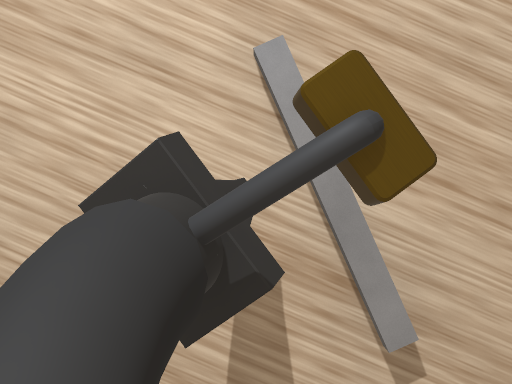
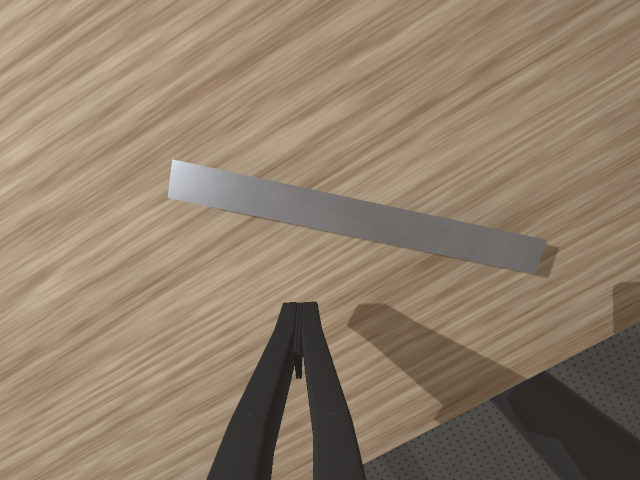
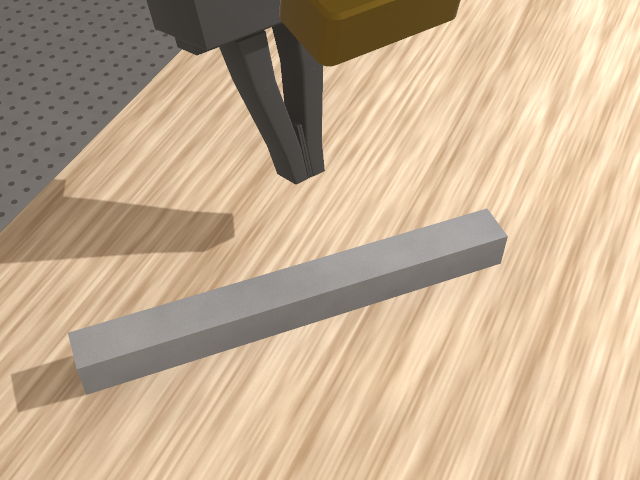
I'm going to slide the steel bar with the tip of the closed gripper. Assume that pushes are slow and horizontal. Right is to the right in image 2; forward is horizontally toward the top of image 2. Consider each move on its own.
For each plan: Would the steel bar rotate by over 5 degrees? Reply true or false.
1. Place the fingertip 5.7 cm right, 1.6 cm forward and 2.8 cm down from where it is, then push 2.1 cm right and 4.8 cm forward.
true
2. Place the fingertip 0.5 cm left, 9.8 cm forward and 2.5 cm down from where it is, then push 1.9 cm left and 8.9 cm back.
true
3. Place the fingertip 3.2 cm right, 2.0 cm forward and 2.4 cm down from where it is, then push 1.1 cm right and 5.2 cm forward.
true
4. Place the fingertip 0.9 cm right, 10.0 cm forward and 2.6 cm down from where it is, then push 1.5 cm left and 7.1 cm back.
true
